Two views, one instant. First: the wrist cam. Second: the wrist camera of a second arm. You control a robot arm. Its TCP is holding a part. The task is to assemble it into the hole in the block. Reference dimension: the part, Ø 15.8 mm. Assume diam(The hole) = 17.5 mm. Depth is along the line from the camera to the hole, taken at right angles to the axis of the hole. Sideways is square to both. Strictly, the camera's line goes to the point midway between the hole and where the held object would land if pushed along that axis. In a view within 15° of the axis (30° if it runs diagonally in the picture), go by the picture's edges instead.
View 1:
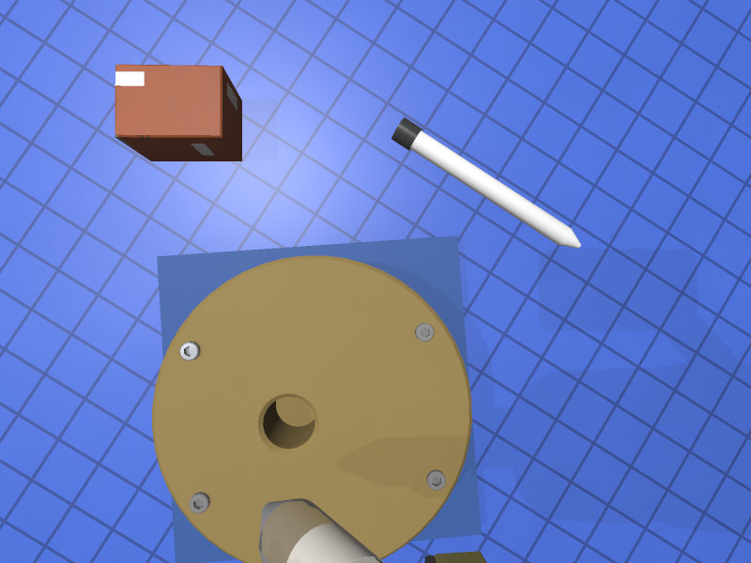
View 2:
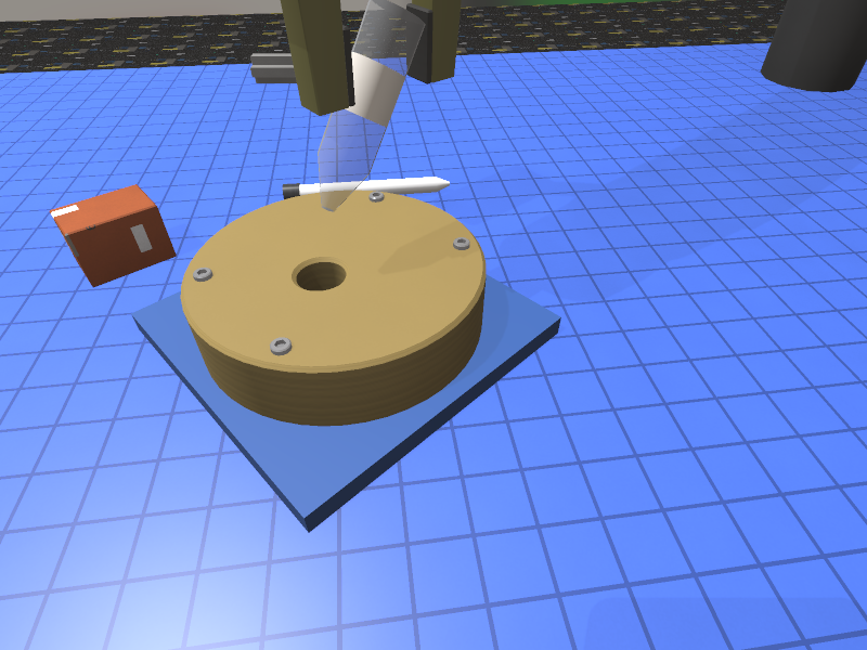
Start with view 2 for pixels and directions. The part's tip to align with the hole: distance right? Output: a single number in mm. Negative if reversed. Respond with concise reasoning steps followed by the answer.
Tip at (327, 209), hole at (320, 273)
Gap along the axis ≈ 31.1 mm
Pushed straight in, it lands at (339, 290)
Its miss has a component of 16.1 px right
Scale that way ≈ 2.94 px/mm
Offset = 16.1 / 2.94 = 5.5 mm
Final answer: -5.5

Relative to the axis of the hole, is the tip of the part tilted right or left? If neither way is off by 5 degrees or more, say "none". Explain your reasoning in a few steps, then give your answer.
Tip at (327, 209)
50 mm back along its center line: (389, 36)
If it were straight, that would be at (299, 21)
The difference has a component of 92.2 px right
At about 3.96 px/mm, that's 92.2 / 3.96 = 23.3 mm
Its tail end leans asin(23.3 / 50) = 28° that way, so its tip points left
Final answer: Left

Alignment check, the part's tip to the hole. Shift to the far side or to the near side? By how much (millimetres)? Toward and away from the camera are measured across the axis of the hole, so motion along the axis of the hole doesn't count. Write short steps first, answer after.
View 2: tip at (327, 209), hole at (320, 273)
View 1: tip at (269, 510), hole at (288, 424)
Let g be the gap along the axis, d the offset away from view 2's camera, and s the offset to the right in view 2
s ≈ 5.5 mm
In view 2 it looks 18.5 mm out along the axis: 0.81 g + 0.58 d - 0.01 s = 18.5
In view 1 it looks 20.8 mm out along the axis: 0.32 g - 0.95 d = 20.8
Solving: g = 31.1 mm, d = -11.4 mm
Final answer: Far side, 11.4 mm

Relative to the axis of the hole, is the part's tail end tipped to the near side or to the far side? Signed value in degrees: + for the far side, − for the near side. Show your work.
If it were straight, the part would be seen about 61° from end-on
It's seen about 79° from end-on
Its tail end leans 79 - 61 = 18° to the far side, so its tip points to the near side
Final answer: 18
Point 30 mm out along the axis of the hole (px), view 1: (271, 459)
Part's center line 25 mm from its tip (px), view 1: (313, 557)
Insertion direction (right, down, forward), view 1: [-0.04, 0.03, 1.00]
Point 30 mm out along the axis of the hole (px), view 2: (307, 196)
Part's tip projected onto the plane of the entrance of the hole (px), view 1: (287, 462)

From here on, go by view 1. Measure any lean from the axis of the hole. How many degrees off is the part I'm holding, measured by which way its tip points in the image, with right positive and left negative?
-29°

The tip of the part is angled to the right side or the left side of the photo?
It is angled to the left side.
